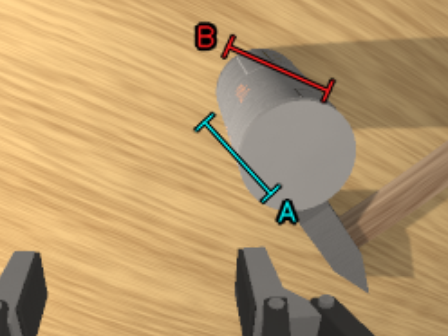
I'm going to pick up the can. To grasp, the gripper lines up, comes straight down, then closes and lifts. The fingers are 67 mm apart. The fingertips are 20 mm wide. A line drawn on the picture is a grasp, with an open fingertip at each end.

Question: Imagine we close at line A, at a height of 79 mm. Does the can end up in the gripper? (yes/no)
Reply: no
